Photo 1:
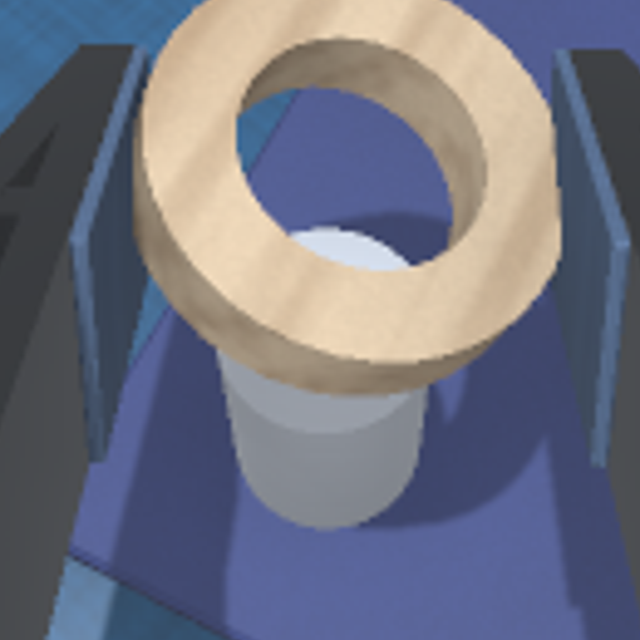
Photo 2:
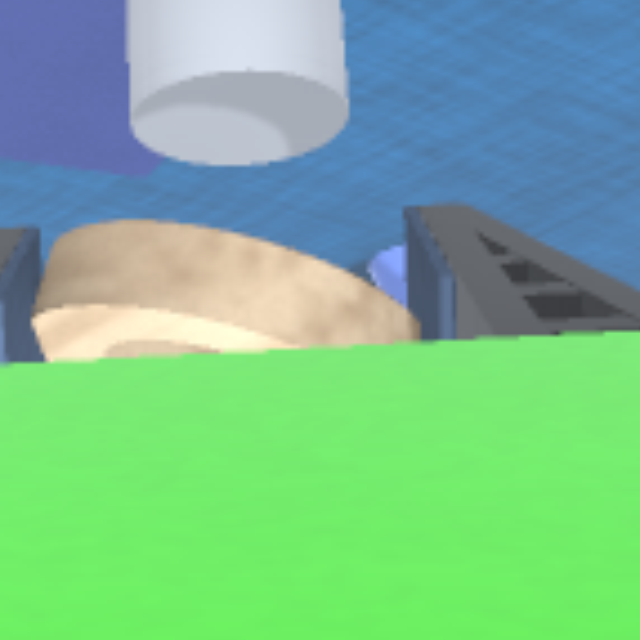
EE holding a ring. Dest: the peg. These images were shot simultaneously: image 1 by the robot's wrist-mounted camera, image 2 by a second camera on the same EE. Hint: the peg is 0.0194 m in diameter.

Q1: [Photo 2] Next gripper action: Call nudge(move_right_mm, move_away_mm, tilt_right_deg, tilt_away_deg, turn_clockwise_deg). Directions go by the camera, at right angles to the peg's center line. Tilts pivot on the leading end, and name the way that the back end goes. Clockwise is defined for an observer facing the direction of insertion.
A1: nudge(0.9, -5.1, 17, 0, 0)
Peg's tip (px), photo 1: (324, 327)
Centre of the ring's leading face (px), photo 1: (335, 194)
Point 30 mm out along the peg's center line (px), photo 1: (320, 161)
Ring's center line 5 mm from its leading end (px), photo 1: (353, 165)
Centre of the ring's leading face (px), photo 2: (239, 303)
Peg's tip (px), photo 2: (239, 120)
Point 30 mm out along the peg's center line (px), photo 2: (257, 446)
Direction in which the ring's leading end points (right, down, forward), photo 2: [0.25, -0.91, 0.33]
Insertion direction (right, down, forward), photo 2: [-0.05, -0.94, 0.35]
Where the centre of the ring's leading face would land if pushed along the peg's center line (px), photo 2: (230, 144)
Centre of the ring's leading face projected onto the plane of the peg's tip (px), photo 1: (335, 275)
